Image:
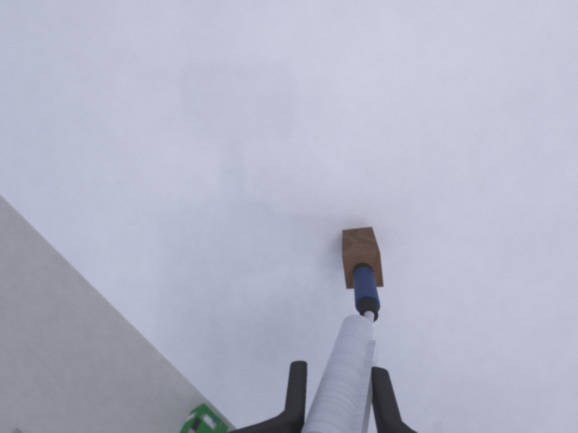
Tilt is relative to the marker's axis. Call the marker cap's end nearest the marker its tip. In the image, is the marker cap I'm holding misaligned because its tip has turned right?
Yes

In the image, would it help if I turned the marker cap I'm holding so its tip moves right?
No

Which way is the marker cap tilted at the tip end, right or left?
Right

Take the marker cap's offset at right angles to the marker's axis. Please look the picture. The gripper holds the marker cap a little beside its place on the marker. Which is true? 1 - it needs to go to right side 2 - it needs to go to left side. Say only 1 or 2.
1

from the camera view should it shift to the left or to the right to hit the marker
to the right

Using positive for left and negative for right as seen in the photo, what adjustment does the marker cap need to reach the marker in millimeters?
-5 mm

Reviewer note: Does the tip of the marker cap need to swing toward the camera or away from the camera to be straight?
The tip needs to swing 4° toward the camera.

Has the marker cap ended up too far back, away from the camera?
No

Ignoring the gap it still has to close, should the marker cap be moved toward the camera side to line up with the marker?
No

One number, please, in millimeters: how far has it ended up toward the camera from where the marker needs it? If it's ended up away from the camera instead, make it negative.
+2 mm
